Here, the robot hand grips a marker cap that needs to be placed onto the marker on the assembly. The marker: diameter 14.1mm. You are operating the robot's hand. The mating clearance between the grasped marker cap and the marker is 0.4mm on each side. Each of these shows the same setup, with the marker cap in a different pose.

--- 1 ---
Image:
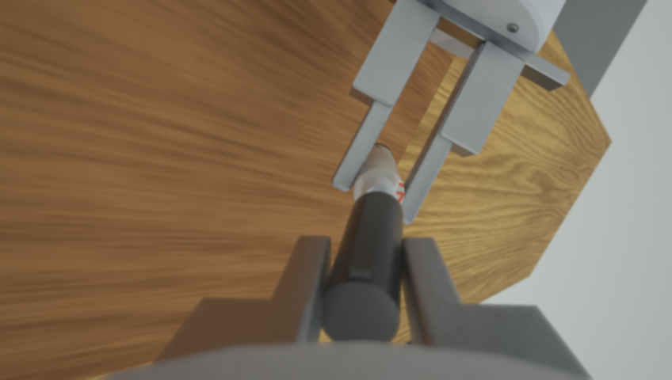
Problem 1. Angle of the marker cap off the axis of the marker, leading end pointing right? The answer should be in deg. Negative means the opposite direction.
6

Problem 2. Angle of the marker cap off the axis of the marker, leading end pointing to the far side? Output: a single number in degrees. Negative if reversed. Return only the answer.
-5

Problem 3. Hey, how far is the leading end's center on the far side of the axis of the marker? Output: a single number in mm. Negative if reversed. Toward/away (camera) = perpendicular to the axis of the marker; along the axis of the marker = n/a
-1

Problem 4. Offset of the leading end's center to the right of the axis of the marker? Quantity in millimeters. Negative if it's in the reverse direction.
-1
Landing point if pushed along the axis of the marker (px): [376, 204]
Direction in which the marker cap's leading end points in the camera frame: [0.16, -0.33, 0.93]

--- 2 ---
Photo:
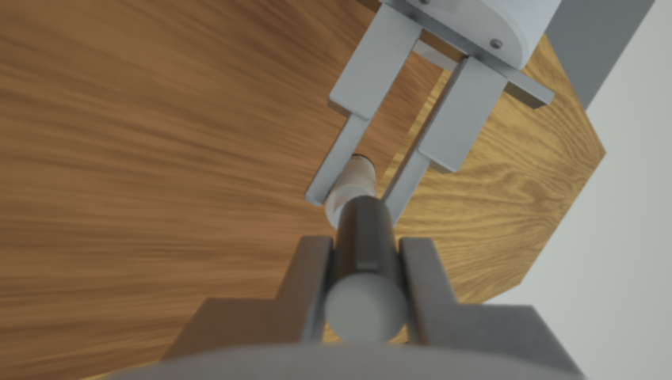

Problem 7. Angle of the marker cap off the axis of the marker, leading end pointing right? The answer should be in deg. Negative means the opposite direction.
-1

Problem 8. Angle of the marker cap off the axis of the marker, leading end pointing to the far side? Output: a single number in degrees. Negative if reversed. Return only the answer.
-2

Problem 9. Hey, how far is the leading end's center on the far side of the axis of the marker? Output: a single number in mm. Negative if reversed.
-5

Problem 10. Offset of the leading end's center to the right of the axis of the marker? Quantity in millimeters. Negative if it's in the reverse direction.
5
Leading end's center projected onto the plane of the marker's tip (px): [365, 215]
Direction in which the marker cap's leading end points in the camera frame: [0.06, -0.27, 0.96]

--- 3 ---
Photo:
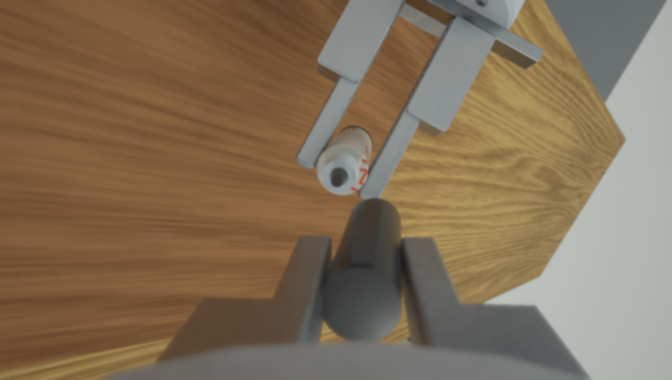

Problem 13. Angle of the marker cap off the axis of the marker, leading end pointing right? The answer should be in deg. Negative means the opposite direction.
2

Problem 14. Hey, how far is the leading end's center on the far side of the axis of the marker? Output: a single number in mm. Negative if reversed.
8

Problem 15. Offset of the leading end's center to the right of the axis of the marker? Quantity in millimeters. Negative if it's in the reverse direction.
16
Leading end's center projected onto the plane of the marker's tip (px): [375, 212]
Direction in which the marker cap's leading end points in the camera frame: [0.14, -0.24, 0.96]

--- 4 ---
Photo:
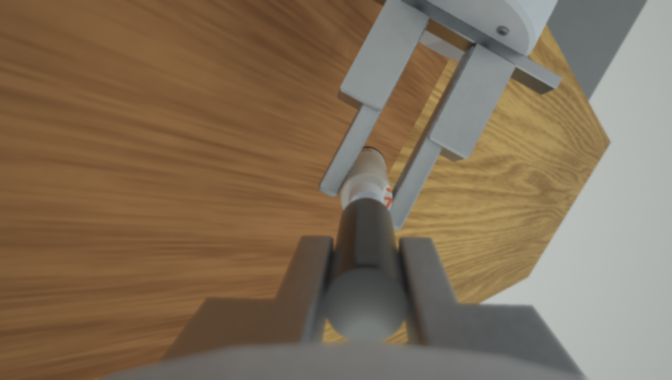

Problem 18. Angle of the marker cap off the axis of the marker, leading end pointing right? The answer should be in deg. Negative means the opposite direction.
0

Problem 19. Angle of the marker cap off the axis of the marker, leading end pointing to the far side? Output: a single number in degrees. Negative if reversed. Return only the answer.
0

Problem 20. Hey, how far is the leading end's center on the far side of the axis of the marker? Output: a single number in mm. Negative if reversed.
0

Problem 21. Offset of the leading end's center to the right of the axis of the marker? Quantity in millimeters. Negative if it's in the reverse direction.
0
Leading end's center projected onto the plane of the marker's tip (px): [366, 213]
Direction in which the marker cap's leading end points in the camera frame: [0.07, -0.24, 0.97]
